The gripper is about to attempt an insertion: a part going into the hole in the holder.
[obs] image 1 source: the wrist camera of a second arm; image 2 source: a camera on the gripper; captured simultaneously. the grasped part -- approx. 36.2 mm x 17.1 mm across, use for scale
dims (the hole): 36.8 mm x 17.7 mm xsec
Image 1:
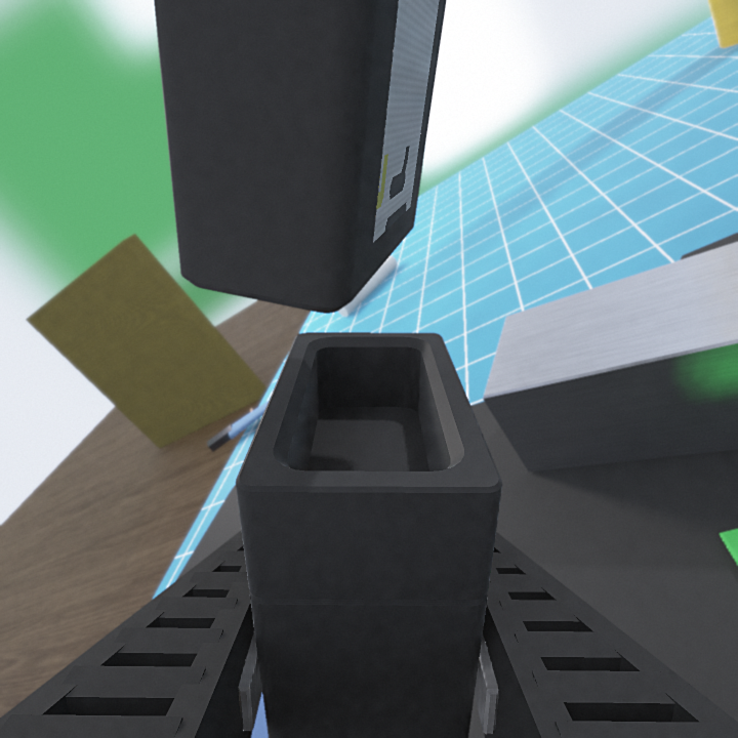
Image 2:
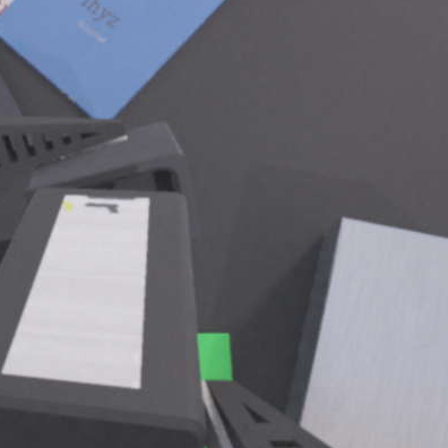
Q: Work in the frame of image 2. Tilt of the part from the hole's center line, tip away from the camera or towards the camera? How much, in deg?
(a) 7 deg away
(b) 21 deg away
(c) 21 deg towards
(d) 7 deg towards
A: d

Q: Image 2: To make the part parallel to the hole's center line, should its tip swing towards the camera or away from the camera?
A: Away

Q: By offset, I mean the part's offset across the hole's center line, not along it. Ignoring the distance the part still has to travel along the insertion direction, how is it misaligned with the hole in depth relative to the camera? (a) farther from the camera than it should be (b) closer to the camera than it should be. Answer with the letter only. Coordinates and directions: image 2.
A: b

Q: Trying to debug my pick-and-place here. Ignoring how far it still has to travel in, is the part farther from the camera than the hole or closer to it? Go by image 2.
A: Closer

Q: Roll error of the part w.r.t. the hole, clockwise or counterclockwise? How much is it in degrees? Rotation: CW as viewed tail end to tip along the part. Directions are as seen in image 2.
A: 15 deg clockwise

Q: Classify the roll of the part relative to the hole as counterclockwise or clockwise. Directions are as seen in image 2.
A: Clockwise

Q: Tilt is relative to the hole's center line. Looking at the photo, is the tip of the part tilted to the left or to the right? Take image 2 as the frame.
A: To the right.

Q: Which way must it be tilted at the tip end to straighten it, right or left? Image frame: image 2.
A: left
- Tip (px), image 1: (321, 252)
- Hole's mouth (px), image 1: (368, 385)
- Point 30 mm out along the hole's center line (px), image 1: (369, 144)
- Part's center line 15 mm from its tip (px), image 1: (328, 115)
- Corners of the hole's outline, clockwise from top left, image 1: (317, 339), (420, 339), (455, 463), (281, 463)
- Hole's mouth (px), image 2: (112, 214)
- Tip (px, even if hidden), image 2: (108, 219)
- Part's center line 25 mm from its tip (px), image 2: (97, 277)
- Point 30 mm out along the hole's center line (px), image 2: (114, 261)
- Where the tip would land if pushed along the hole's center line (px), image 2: (108, 195)
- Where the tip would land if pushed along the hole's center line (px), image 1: (326, 384)

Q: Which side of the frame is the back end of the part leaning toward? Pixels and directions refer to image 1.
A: Right

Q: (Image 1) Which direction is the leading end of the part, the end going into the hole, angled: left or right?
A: left
